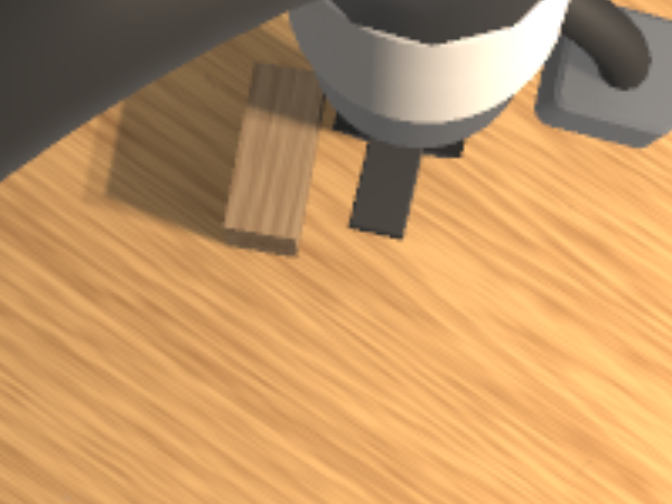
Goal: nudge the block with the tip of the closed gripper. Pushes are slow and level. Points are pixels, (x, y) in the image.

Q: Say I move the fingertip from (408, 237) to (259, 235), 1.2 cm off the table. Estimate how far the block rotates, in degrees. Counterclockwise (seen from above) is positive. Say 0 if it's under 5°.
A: -35
